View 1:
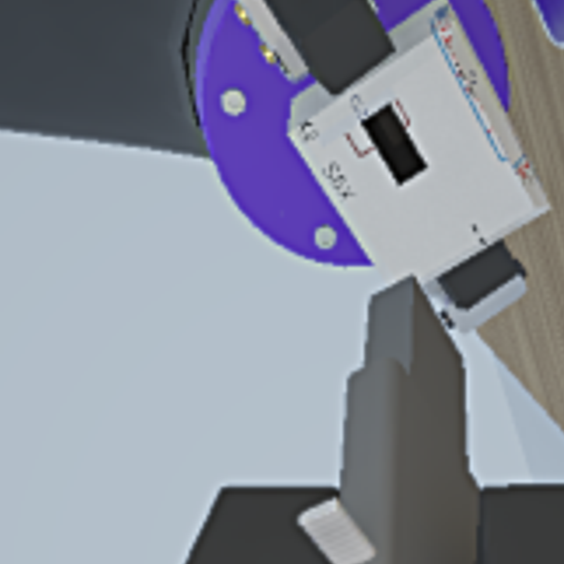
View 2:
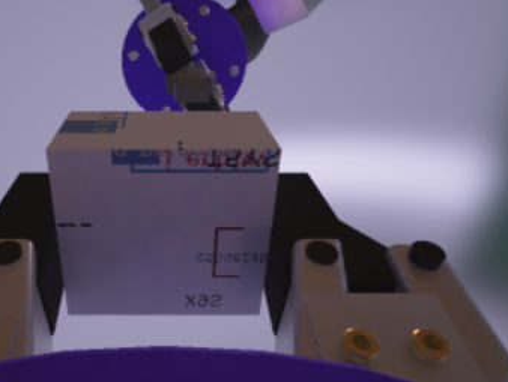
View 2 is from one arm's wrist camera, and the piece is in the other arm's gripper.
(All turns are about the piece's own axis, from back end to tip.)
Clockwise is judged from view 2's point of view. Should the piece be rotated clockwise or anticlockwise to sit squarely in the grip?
Anticlockwise
